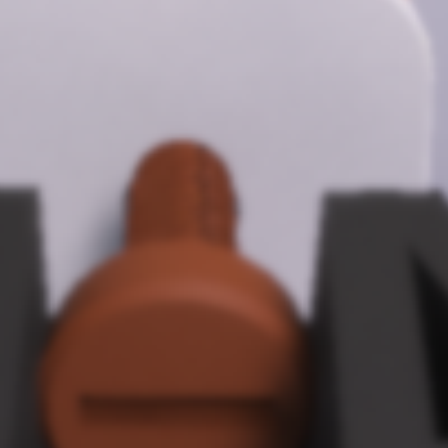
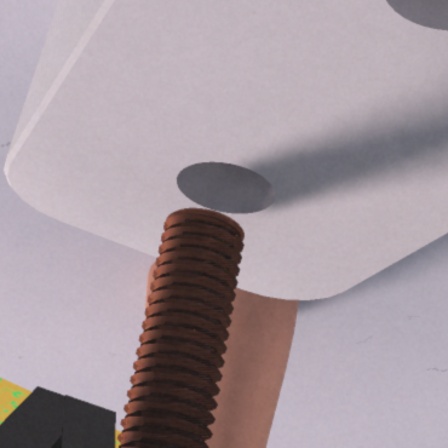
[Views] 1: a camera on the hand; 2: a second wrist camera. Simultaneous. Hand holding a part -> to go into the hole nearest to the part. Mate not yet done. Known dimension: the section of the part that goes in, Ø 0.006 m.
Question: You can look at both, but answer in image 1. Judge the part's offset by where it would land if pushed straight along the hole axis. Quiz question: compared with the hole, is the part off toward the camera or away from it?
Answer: Toward it
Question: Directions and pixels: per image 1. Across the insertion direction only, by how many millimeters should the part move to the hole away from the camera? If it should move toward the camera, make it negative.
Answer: +2.5 mm
